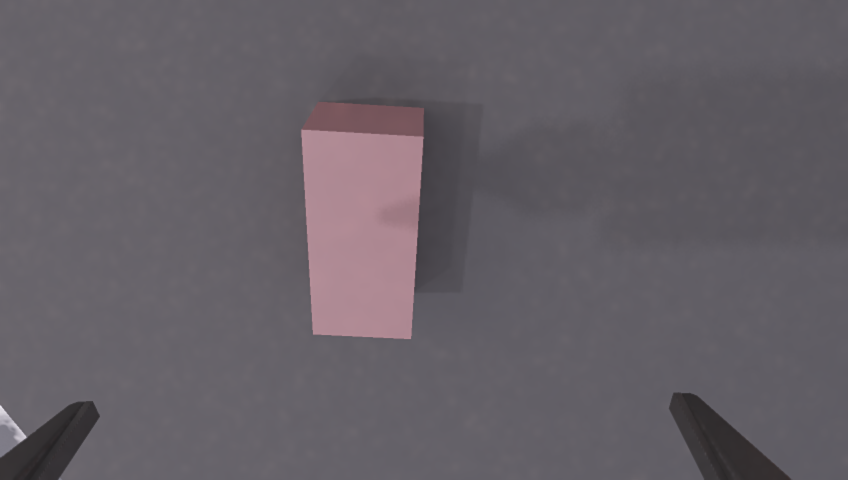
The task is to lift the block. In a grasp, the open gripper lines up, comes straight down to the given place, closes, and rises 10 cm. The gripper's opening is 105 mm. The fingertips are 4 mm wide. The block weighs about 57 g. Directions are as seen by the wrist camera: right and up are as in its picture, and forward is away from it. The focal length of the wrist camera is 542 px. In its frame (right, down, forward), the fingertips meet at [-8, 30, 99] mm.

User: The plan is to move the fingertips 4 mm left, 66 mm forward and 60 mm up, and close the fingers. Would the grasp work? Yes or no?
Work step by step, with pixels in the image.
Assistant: Open fingertips: [215, 146] and [559, 139]
Their height above the table: 11 mm
Way in: clear.
The fingers overlap it by 15 mm from their tips.
Width at the pads: 33 mm
Once gripped, the pads press on it about 10° from head-on.
Weight: about 57 g
Center of mass: [366, 225], 27 mm horizontally from the middle of where it's gripped
The pads can hold that.
Answer: Yes

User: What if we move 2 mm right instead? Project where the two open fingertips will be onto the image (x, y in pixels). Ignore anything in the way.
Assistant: [110, 407] and [683, 399]

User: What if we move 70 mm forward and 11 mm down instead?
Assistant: [231, 373] and [568, 368]

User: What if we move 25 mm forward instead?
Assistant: [163, 373] and [619, 366]

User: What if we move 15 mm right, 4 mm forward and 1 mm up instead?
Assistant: [187, 396] and [738, 387]

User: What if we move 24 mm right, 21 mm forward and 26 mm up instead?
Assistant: [261, 264] and [735, 255]
